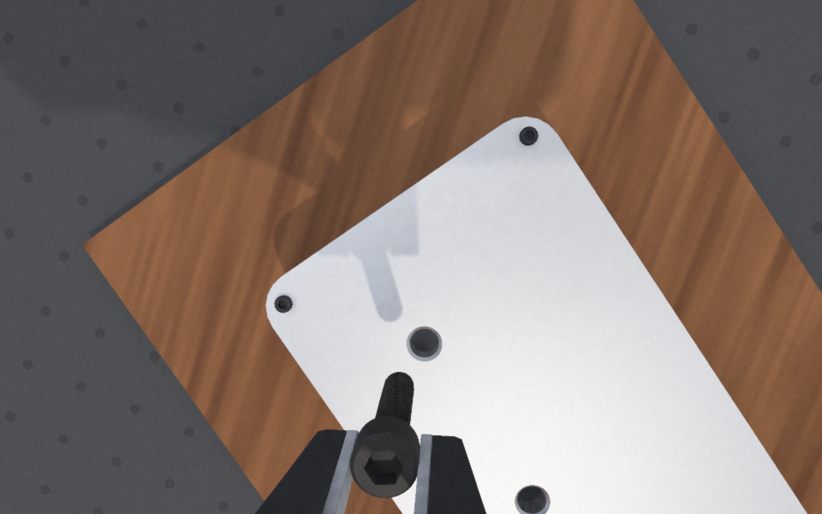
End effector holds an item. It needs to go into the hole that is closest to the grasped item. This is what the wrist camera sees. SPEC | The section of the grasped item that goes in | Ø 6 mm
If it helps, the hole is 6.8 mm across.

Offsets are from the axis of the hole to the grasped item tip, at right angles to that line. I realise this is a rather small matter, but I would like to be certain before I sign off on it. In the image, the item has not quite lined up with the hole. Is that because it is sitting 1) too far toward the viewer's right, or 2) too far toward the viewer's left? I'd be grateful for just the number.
2
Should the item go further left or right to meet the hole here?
right
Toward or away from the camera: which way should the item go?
Toward the camera
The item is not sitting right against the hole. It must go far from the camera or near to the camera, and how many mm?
Near to the camera, by 4.2 mm.
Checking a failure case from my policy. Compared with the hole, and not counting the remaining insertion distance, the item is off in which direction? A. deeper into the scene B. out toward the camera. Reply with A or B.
A
